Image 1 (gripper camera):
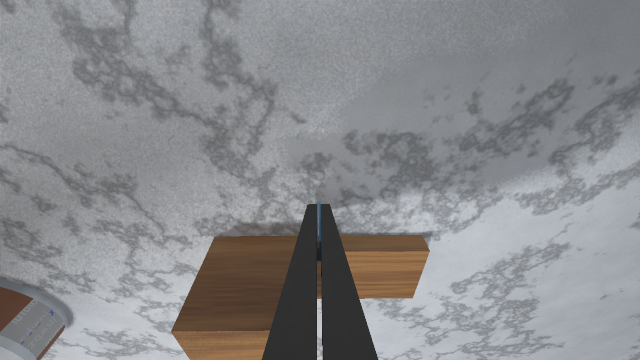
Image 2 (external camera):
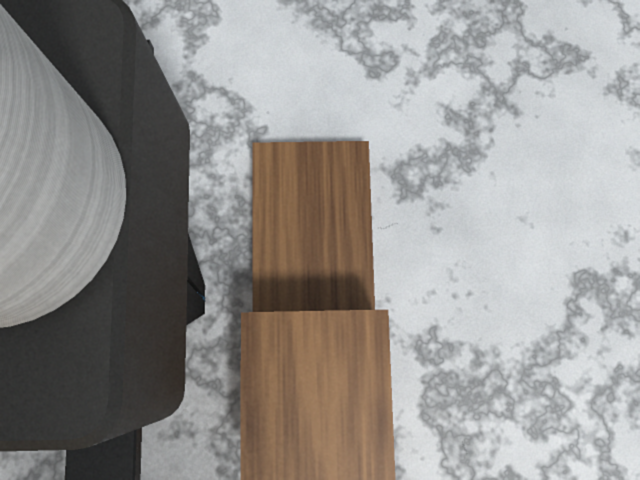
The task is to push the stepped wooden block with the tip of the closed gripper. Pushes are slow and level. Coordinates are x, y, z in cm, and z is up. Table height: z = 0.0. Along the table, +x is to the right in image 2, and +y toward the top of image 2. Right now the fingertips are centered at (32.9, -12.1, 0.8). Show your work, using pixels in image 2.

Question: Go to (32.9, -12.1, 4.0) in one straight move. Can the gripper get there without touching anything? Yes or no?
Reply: Path of the gripper's tip: (188, 300) to (172, 291)
Height above the table: 0.8 cm to 4.0 cm
Nothing is in the way.
Answer: Yes
